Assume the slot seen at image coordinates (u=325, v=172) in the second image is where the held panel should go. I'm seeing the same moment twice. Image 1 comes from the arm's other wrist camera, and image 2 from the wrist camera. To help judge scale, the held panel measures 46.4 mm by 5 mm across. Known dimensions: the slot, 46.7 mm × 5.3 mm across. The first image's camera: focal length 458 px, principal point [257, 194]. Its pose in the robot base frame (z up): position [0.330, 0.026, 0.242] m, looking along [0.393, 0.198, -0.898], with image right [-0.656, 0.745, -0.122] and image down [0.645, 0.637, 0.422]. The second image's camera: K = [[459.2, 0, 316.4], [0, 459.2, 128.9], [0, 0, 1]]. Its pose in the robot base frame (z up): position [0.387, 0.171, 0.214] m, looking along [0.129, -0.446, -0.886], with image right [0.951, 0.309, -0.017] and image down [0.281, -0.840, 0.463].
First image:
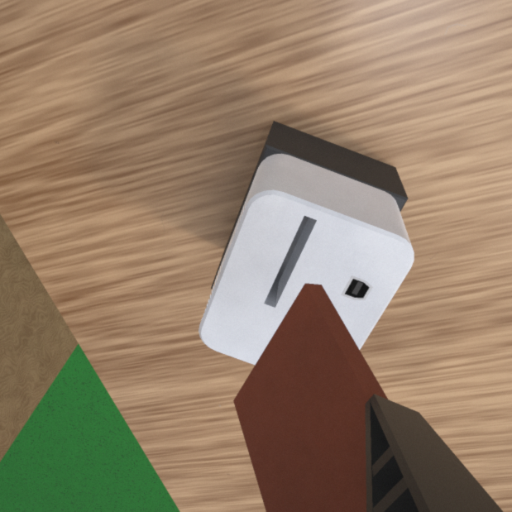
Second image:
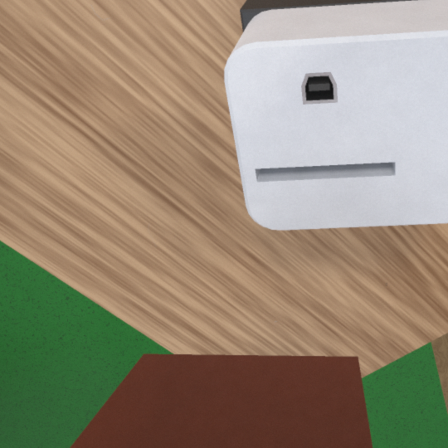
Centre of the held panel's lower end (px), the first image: [273, 346]
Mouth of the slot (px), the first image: [288, 264]
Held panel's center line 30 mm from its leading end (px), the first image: [320, 460]
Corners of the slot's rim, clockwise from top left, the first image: [304, 215], [317, 220], [275, 307], [263, 303]
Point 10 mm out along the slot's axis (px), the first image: [287, 278]
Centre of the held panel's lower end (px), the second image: [250, 366]
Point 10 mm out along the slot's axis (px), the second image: [325, 189]
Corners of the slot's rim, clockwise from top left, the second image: [255, 168], [395, 162], [395, 175], [257, 182]
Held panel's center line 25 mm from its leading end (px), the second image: [227, 446]
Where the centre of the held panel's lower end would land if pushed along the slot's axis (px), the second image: [278, 190]
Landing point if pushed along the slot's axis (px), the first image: [288, 226]

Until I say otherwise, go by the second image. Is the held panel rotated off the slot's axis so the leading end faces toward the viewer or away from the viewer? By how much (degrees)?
Away, 27.4 deg

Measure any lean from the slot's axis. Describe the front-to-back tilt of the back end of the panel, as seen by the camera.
Leaning toward the camera

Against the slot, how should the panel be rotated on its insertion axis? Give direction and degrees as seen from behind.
Anticlockwise 4.0°

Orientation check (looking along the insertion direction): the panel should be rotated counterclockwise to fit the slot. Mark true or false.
True

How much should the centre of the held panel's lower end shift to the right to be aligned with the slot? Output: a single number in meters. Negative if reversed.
0.0153

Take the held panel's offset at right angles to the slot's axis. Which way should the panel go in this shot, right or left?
It should go right.

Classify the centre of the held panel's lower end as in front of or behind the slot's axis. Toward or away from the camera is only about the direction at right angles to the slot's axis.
Behind

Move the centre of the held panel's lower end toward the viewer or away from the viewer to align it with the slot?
Toward

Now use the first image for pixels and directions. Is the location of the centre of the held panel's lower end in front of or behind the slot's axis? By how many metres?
In front, 0.0176 m
